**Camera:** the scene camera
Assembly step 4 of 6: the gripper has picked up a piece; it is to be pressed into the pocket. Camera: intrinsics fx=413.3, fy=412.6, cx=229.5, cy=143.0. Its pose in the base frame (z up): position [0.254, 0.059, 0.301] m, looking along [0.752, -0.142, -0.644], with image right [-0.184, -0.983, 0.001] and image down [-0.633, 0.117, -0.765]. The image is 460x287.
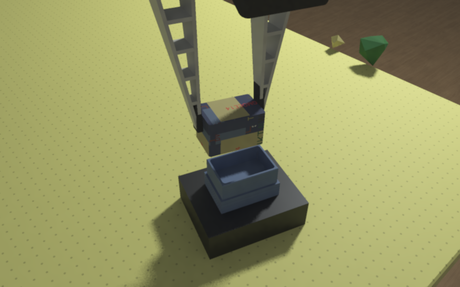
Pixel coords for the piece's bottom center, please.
(229, 139)

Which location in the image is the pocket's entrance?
(241, 163)

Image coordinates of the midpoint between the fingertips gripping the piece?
(229, 121)

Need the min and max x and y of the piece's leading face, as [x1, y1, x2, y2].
[195, 123, 263, 157]

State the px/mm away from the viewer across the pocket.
0.8

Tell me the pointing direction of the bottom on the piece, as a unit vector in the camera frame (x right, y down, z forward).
[-0.02, 0.80, 0.60]

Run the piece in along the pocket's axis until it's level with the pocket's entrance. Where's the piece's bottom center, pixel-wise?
(229, 162)

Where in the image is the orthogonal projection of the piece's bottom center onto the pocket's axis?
(242, 140)

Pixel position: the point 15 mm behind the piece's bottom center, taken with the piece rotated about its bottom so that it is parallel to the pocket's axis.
(229, 125)

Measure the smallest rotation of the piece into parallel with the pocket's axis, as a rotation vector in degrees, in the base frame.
[-2, -3, 0]

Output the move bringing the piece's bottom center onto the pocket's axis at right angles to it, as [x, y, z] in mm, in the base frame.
[-3.4, -10.5, 0.0]

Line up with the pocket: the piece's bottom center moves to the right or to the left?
Right

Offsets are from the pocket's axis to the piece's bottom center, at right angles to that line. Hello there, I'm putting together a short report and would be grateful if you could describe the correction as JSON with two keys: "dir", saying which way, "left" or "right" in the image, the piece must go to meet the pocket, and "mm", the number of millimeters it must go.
{"dir": "right", "mm": 11.0}

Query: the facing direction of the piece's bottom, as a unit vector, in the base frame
[-0.05, 0.03, -1.00]

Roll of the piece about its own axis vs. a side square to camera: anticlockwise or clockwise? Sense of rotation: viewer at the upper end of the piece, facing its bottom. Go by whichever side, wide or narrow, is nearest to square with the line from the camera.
Anticlockwise
